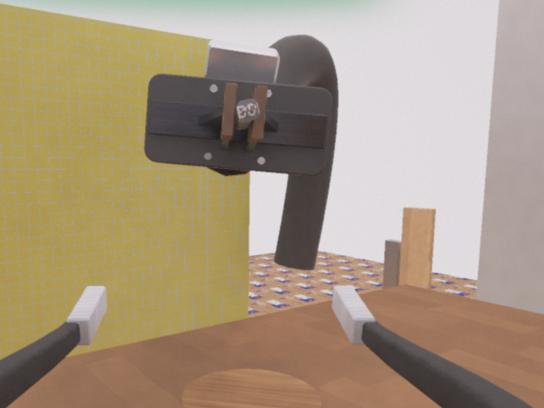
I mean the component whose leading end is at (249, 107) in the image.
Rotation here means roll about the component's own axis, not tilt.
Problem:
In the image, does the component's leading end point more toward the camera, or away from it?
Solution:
Toward
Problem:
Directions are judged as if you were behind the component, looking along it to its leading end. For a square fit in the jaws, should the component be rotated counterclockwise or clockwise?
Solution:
Counterclockwise
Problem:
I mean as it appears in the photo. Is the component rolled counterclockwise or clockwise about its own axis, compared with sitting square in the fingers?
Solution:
Counterclockwise
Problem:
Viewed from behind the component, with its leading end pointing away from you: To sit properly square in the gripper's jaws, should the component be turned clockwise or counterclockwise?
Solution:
Counterclockwise
